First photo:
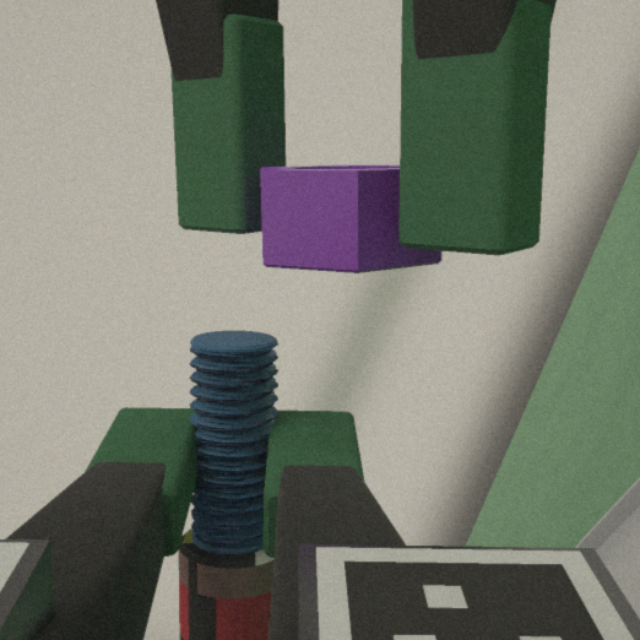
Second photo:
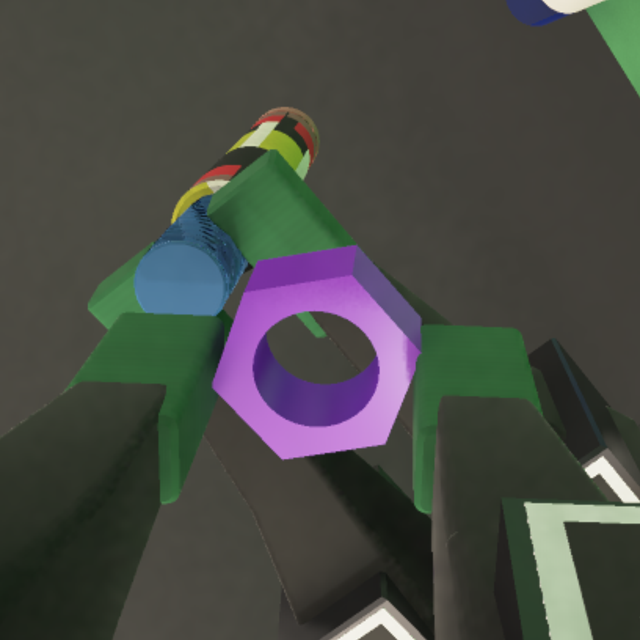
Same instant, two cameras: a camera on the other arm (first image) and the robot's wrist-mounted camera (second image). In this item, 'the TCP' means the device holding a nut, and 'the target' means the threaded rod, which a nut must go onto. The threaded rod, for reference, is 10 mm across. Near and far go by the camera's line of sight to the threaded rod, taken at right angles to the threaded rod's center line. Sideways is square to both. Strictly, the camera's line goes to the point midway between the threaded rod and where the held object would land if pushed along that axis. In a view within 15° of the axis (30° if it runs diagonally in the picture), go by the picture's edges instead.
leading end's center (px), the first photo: [347, 258]
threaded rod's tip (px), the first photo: [234, 338]
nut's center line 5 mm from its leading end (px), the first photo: [347, 205]
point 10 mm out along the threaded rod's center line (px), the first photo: [234, 247]
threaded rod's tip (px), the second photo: [180, 286]
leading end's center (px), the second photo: [324, 331]
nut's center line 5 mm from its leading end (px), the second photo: [319, 353]
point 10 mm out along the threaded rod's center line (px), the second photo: [156, 318]
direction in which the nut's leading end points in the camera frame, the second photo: [0.00, -0.30, 0.96]
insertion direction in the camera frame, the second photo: [0.00, -0.25, 0.97]
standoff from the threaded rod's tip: 10.0 mm
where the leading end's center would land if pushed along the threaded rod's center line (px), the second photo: [331, 298]
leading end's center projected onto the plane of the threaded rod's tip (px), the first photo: [345, 361]

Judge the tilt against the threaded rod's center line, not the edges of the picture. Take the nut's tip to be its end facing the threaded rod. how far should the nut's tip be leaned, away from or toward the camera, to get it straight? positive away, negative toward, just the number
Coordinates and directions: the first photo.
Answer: -2°

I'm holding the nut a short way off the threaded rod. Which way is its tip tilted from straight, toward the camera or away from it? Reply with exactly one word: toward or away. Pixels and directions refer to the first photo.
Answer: away

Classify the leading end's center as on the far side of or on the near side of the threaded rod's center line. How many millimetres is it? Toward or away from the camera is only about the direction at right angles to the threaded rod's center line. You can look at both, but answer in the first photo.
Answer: near side, 10.7 mm

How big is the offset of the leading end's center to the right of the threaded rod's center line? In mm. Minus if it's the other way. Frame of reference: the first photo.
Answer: 11.5

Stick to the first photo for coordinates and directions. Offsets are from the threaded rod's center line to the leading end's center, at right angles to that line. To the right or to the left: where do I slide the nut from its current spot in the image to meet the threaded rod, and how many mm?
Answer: To the left, 11.5 mm

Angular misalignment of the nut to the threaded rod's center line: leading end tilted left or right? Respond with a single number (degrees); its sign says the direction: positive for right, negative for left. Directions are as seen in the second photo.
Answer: -1

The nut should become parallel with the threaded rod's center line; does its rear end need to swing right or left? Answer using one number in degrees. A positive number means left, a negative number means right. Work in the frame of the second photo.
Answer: 1
